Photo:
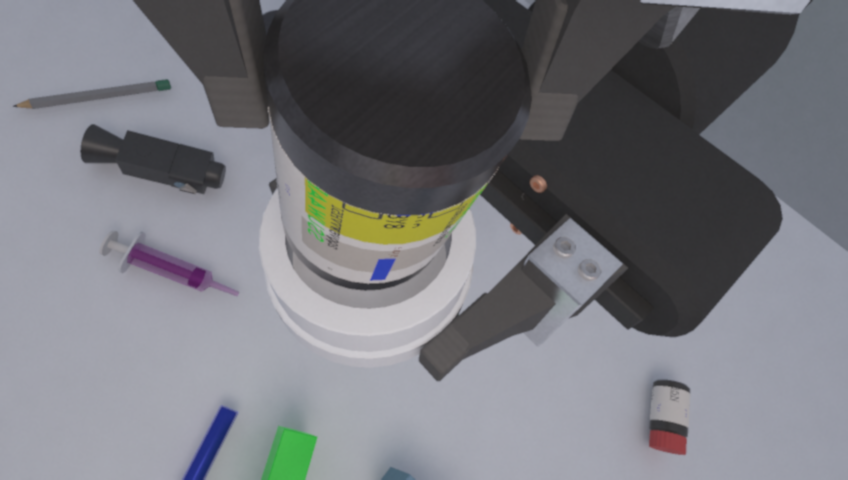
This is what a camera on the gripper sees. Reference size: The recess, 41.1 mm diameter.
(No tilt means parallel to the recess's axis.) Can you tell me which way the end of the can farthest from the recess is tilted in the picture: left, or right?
Right
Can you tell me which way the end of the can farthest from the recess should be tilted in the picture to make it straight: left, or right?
Left
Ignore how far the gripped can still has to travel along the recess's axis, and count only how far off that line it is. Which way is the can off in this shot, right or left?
It's off to the left.
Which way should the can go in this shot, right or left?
It should go right.
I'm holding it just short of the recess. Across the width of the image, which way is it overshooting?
To the left.
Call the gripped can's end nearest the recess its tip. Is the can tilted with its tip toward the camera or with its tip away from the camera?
It's tilted 7° with its tip away from the camera.
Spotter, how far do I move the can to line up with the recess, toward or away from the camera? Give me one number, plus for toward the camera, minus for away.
+2.1 mm
